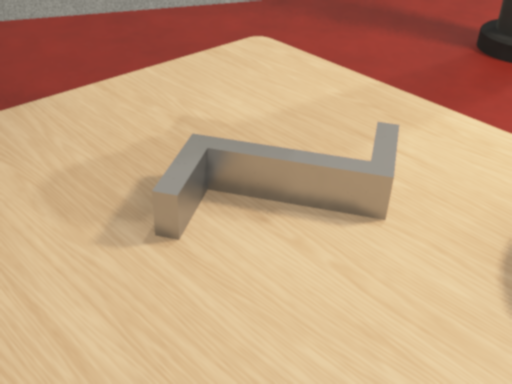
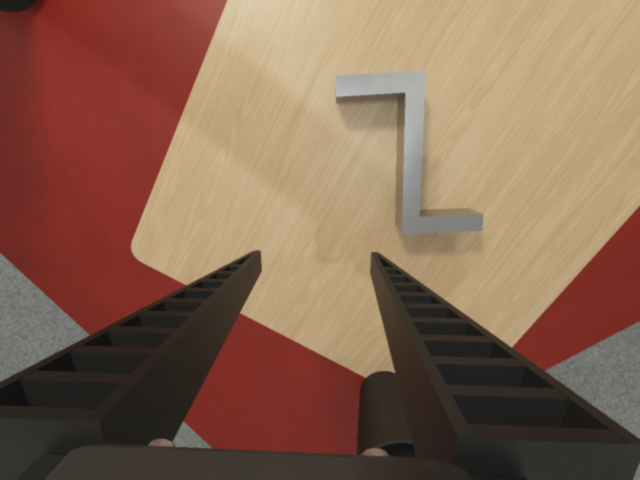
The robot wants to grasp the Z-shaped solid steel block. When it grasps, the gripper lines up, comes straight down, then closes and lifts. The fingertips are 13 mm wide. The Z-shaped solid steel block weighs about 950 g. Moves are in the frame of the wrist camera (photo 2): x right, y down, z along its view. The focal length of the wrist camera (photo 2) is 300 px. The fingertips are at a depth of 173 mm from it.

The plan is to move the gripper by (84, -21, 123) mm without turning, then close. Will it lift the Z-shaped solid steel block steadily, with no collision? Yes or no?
No

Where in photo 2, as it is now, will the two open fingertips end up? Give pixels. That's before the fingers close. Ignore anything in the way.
(370, 231) and (434, 232)

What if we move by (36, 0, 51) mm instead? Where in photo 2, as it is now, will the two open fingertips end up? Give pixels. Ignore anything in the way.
(322, 256) and (407, 257)

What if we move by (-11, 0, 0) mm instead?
(242, 260) and (350, 262)

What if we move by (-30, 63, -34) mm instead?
(182, 400) and (316, 406)

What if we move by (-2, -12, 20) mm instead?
(263, 239) and (361, 240)
